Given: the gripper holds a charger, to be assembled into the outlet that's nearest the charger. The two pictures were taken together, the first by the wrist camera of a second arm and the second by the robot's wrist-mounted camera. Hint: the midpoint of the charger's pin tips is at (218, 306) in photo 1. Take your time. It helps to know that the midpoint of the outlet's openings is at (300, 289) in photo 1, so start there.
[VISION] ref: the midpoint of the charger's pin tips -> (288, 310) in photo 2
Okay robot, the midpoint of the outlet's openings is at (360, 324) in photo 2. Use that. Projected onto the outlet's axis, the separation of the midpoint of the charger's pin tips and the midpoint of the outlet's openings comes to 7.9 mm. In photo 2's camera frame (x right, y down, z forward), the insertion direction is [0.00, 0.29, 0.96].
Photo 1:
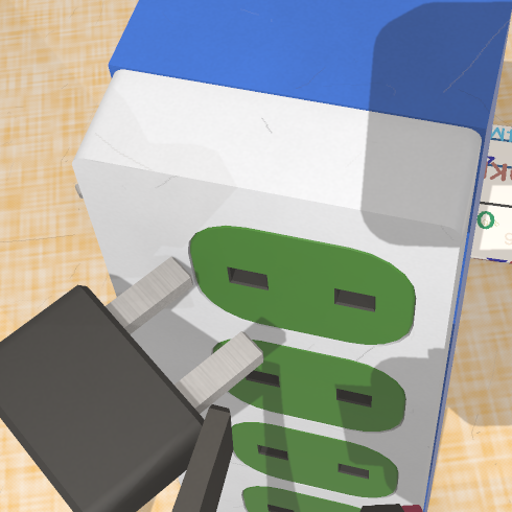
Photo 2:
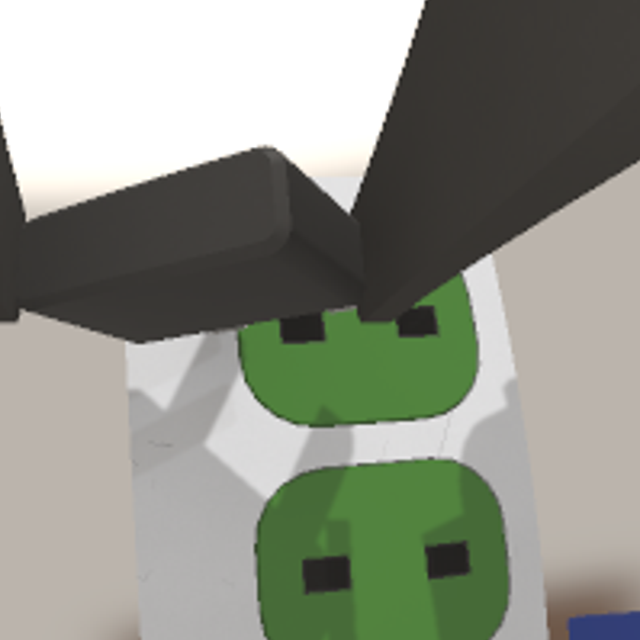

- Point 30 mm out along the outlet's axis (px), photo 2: (410, 256)
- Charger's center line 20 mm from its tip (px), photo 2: (231, 281)
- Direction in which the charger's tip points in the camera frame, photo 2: [0.56, 0.16, 0.81]
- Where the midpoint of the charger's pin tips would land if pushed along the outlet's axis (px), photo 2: (281, 325)
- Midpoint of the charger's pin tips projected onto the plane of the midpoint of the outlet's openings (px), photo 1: (229, 273)

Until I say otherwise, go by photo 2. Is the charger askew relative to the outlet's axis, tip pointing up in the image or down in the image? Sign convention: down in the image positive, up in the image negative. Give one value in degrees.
-5

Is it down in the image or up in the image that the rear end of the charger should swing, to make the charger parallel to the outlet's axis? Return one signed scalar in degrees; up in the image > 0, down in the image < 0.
5

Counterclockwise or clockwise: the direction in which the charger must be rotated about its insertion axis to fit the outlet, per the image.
counterclockwise

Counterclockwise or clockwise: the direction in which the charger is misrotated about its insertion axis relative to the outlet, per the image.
clockwise

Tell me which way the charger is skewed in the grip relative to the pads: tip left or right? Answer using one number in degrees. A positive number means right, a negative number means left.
34
